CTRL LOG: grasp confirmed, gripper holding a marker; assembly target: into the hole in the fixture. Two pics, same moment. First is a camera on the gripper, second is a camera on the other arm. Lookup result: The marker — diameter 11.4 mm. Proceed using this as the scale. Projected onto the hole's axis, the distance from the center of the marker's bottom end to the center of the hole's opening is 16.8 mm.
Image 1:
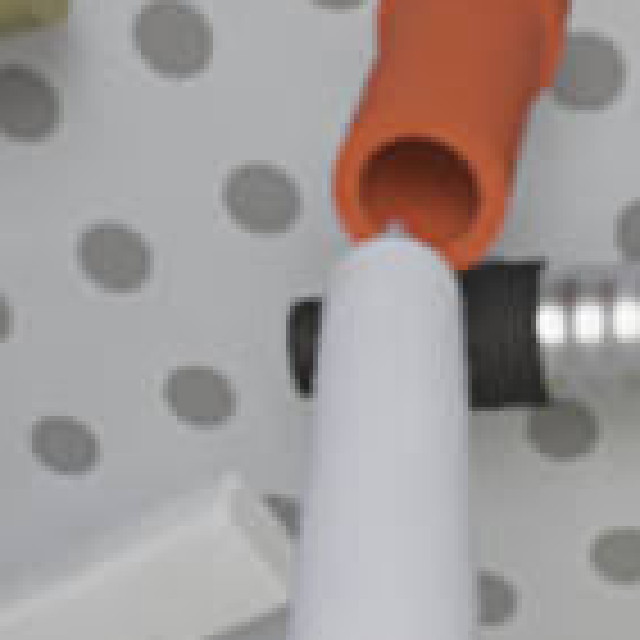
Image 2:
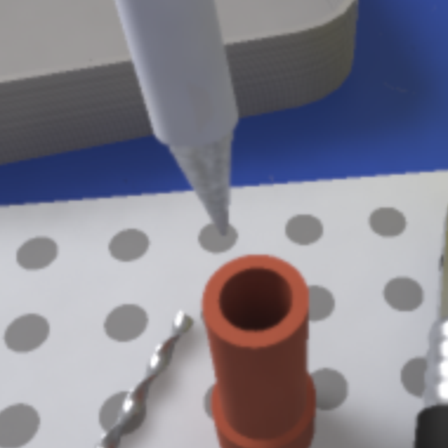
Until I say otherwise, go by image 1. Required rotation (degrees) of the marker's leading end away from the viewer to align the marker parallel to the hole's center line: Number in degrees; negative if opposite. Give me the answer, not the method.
-12
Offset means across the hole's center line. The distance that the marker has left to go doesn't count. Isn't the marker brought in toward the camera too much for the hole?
Yes
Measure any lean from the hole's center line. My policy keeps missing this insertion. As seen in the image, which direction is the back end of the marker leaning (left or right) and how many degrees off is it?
Right, 5 degrees
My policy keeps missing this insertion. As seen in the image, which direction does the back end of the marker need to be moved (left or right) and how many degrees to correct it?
Left, 5 degrees
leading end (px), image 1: (394, 230)
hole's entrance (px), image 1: (419, 194)
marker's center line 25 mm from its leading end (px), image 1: (392, 322)
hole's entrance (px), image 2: (255, 298)
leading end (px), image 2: (224, 233)
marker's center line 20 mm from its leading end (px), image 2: (197, 126)
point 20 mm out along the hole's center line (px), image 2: (250, 229)
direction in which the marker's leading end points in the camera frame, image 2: [0.07, 0.76, 0.65]
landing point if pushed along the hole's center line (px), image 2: (231, 290)
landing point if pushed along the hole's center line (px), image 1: (419, 151)
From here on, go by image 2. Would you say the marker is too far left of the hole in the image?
Yes
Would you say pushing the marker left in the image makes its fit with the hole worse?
Yes
